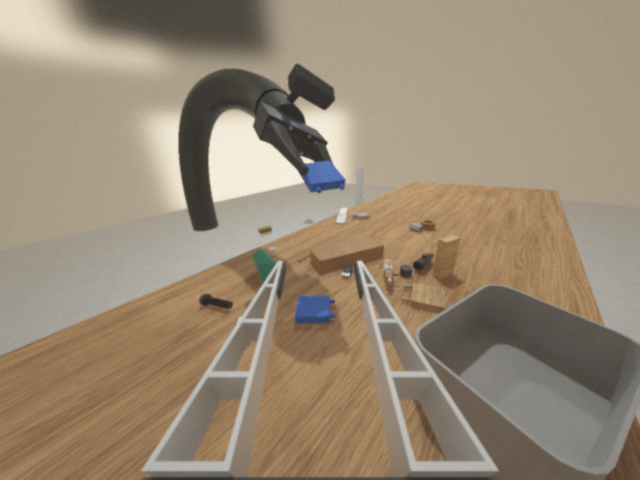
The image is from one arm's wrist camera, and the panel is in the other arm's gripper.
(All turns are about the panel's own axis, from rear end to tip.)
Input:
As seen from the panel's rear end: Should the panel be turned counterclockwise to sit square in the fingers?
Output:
Yes
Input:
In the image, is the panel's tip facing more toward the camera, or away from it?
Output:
Toward
